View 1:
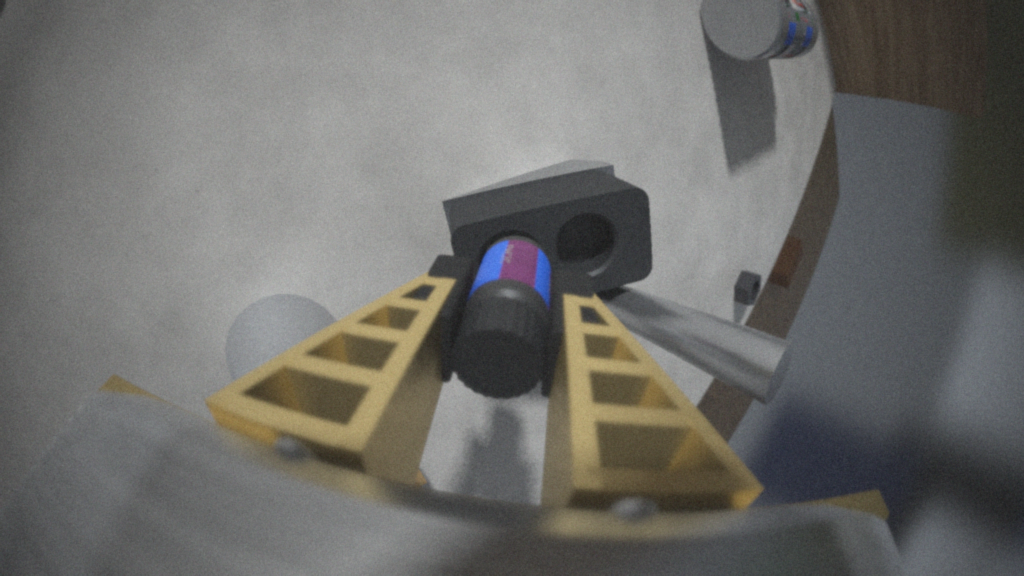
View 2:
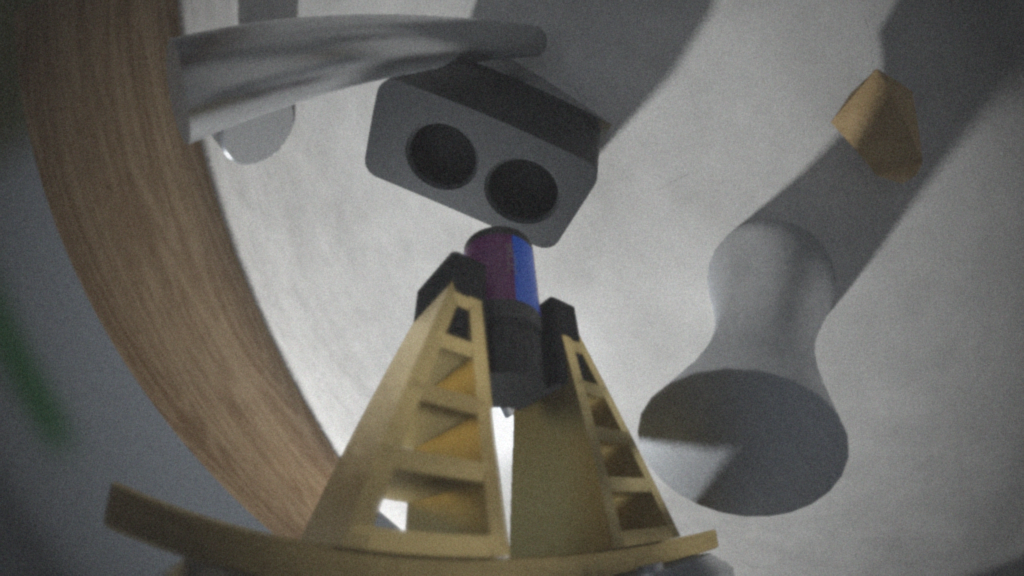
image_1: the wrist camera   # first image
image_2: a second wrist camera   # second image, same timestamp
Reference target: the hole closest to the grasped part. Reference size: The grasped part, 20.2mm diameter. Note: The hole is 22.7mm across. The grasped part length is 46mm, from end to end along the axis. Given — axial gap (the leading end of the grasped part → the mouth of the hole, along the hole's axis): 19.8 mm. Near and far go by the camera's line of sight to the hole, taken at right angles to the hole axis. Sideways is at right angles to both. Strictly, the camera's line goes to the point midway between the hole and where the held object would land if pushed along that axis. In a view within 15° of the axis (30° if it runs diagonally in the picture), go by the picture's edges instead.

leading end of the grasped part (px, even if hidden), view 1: [517, 264]
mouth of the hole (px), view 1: [511, 264]
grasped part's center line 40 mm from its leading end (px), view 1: [500, 348]
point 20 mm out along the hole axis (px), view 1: [521, 288]
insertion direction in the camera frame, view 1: [-0.16, -0.43, 0.89]
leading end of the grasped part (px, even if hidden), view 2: [498, 247]
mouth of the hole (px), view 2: [522, 192]
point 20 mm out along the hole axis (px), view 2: [508, 229]
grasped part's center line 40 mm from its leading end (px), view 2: [502, 368]
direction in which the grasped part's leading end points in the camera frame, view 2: [-0.05, -0.77, 0.64]
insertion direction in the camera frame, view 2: [0.21, -0.70, 0.68]
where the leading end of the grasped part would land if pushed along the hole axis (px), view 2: [512, 209]
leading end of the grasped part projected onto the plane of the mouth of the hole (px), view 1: [507, 243]
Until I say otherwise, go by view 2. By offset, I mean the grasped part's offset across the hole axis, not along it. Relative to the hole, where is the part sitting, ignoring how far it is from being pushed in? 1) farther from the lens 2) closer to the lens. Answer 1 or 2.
1
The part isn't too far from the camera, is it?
Yes, it is.
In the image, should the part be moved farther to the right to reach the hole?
Yes
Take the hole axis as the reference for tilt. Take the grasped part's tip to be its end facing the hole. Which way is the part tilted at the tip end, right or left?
Left
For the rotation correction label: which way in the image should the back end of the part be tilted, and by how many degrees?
Left, 15°
